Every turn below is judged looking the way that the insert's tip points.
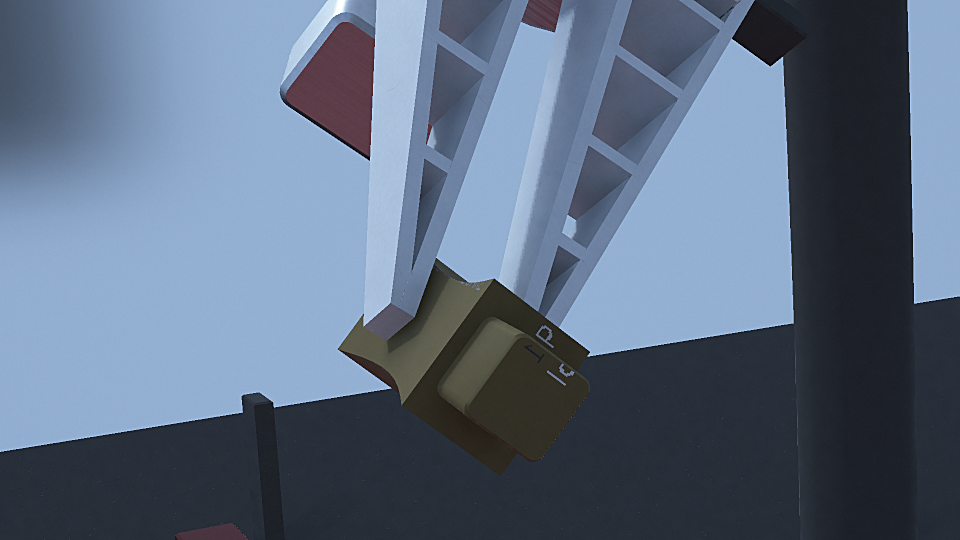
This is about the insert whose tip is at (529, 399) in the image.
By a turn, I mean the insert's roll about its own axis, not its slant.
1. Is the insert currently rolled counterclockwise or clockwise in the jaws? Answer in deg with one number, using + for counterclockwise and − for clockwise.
5
